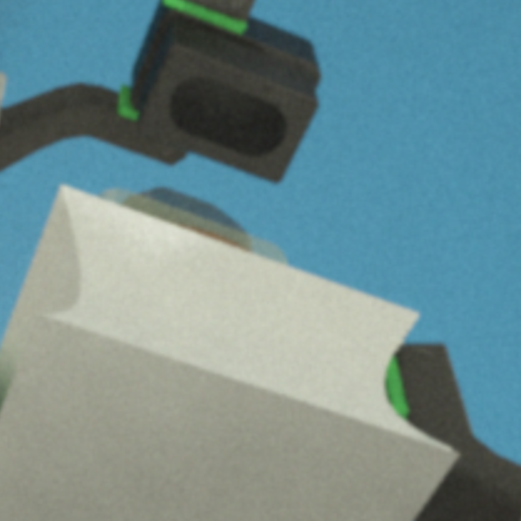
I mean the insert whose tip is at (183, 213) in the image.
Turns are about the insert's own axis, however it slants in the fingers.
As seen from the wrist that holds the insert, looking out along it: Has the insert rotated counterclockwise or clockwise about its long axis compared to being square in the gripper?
Clockwise
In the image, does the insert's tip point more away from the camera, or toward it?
Away
